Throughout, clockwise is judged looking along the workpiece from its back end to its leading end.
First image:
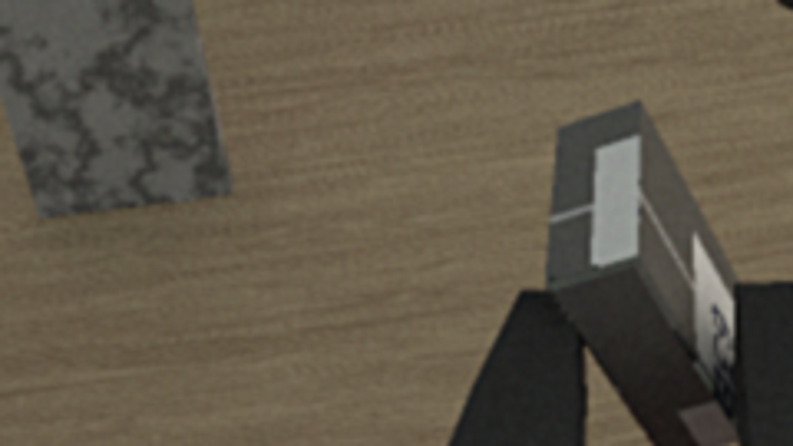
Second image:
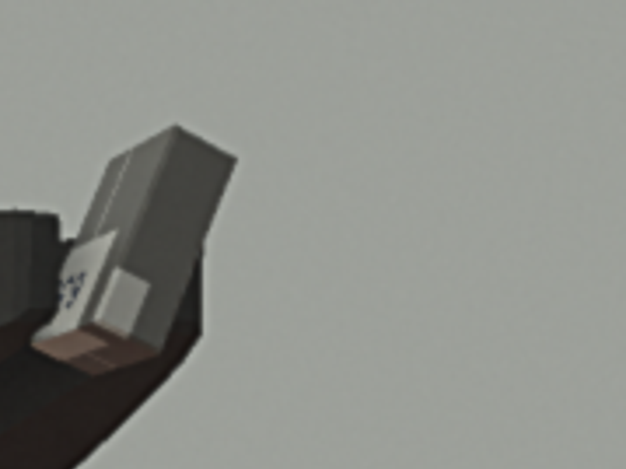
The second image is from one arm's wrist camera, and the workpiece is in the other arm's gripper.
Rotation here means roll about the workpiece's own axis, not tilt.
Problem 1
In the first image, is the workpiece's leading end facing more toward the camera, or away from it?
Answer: away
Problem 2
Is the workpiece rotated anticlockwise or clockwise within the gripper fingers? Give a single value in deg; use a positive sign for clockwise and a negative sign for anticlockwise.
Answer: -22
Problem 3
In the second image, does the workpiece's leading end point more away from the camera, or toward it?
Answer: toward
